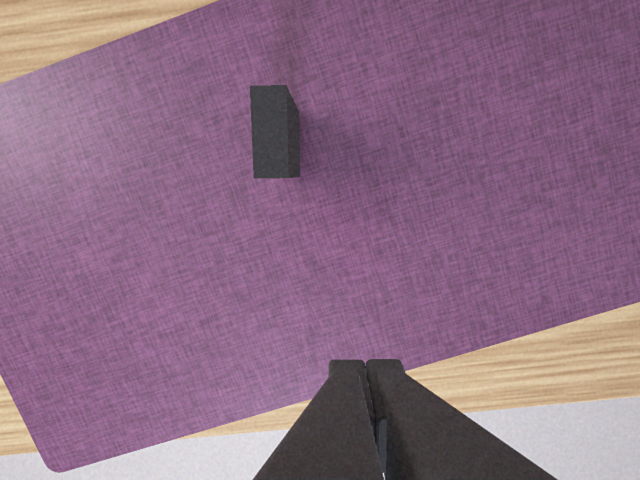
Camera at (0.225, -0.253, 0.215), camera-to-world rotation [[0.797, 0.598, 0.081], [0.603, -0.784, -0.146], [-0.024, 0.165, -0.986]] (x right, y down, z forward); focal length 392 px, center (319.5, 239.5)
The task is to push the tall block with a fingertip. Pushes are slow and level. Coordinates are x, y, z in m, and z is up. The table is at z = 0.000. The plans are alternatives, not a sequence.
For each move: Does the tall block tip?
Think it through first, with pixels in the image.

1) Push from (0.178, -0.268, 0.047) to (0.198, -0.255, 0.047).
Center of mass: (279, 139)
Path: (217, 134) to (274, 137)
The push is 0.047 m up, and the edge of the base is 0.007 m past the center of mass.
Tipping takes table friction over about 0.1, and most tables have more.
Answer: Yes

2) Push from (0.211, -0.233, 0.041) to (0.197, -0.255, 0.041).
Center of mass: (279, 139)
Path: (332, 115) to (273, 138)
The push is 0.041 m up, and the edge of the base is 0.008 m past the center of mass.
Tipping takes table friction over about 0.2, and most tables have more.
Answer: Yes
